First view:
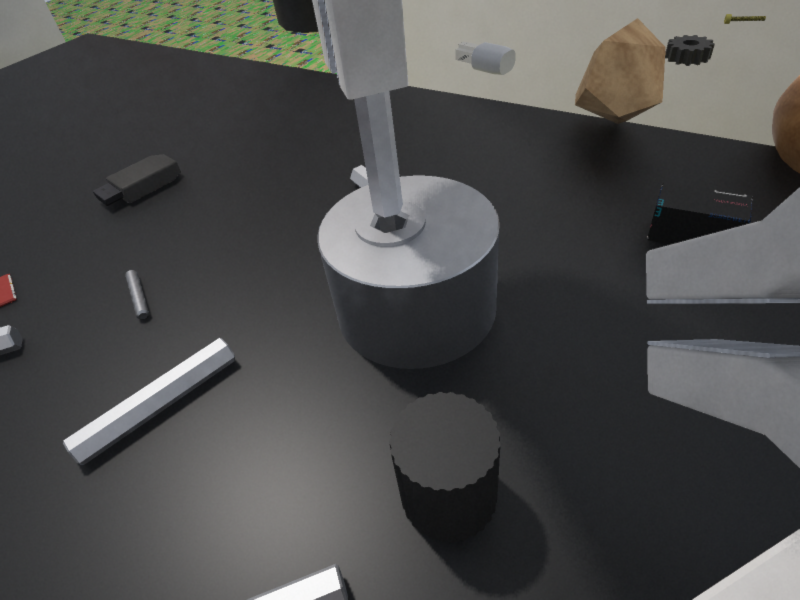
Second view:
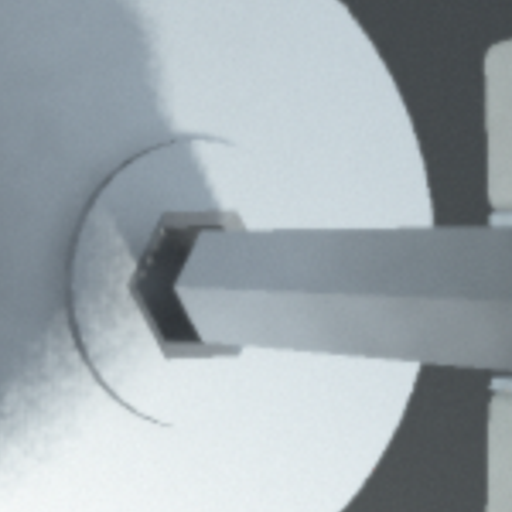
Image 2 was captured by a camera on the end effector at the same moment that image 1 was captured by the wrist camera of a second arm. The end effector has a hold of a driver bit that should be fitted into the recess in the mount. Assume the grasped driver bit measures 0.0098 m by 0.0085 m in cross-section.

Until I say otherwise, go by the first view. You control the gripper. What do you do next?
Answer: It's lined up and straight, so guide it straight in.
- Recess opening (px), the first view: [389, 220]
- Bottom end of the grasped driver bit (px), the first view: [388, 209]
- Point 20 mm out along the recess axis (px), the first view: [382, 165]
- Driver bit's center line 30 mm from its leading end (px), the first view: [375, 119]
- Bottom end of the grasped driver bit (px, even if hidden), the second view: [226, 285]
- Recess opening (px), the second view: [201, 284]
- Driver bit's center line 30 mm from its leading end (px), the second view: [451, 294]
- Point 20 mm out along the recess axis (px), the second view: [336, 284]
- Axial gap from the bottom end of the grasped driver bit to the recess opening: 4 mm
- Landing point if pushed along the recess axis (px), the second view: [201, 285]
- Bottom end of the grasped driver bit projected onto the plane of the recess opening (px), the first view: [389, 220]
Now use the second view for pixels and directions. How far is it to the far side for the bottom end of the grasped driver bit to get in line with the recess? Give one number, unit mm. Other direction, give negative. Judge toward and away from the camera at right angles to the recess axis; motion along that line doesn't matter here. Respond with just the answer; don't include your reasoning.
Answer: 0
